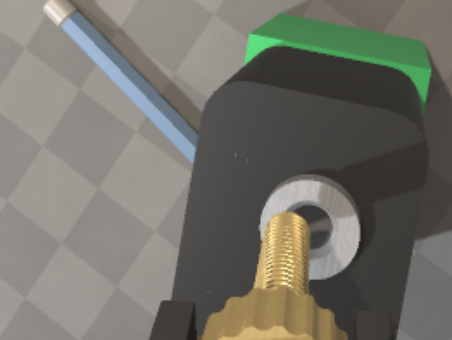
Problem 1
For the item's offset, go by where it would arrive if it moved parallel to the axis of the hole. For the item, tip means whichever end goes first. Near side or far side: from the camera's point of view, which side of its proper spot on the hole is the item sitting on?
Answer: Near side
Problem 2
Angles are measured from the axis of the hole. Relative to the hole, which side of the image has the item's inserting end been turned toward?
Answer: Left
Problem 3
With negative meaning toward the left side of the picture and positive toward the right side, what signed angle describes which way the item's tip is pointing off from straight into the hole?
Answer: -7°
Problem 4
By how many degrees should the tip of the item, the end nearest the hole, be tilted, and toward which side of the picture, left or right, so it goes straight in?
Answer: 7° to the right
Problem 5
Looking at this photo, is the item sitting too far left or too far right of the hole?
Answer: It's sitting too far left.
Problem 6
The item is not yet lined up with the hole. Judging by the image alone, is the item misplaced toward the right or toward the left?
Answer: Toward the left
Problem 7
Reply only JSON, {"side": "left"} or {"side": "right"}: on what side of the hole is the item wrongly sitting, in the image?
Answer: {"side": "left"}
